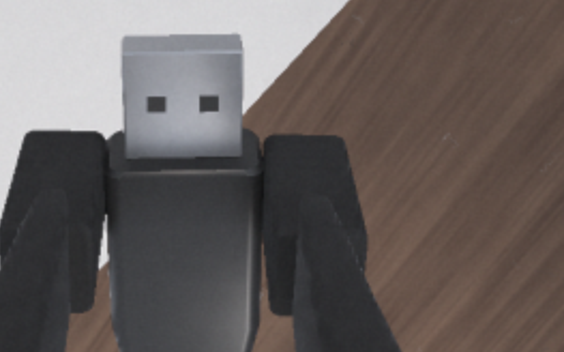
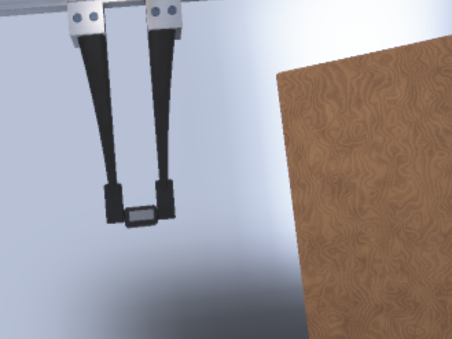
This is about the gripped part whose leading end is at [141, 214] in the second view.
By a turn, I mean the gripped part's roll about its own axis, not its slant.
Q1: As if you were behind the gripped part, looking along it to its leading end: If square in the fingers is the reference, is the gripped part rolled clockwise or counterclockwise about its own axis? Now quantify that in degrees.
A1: clockwise, 2 degrees
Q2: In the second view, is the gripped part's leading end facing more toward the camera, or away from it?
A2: toward
